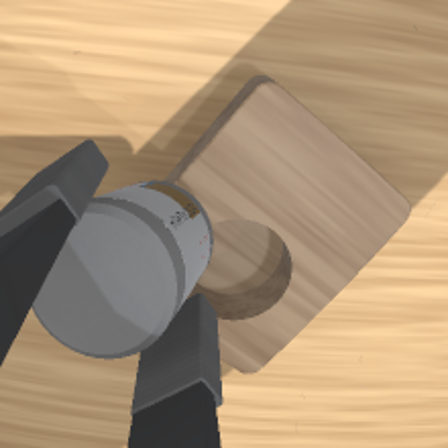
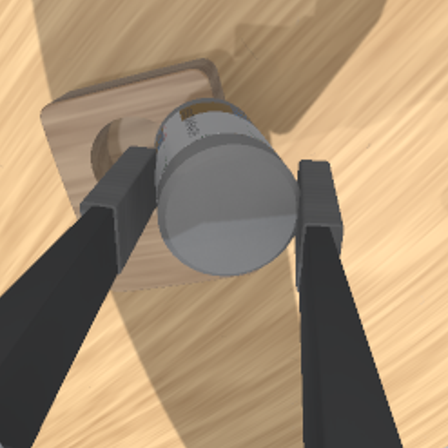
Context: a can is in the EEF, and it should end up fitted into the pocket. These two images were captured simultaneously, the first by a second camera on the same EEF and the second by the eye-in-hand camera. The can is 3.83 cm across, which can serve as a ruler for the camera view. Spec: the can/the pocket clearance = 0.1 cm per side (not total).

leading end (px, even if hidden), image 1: (156, 237)
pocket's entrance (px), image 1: (236, 271)
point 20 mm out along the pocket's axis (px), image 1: (240, 298)
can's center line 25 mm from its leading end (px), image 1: (135, 254)
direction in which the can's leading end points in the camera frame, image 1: [0.20, -0.03, 0.98]
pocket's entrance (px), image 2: (137, 164)
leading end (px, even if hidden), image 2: (206, 147)
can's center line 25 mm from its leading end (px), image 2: (214, 171)
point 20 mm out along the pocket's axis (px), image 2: (122, 185)
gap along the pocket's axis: 9.7 mm
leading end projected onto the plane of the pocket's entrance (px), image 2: (209, 139)
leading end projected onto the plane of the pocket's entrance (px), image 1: (158, 227)

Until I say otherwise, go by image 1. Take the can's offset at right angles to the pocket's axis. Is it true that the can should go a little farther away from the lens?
Yes

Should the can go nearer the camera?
No

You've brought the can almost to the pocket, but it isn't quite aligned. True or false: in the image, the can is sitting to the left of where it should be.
True

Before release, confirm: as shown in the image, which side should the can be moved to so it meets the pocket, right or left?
Right

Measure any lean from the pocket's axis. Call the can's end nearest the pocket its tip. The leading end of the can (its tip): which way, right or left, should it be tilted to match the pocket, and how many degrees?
Left, 10°

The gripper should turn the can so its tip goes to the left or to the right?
So the tip goes to the left.

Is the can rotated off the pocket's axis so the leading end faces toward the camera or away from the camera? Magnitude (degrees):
away, 11°

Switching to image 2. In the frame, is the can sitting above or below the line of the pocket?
Above

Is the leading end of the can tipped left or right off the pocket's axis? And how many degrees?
left, 15°

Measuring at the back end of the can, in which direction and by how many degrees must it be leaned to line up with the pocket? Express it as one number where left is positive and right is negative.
+15°
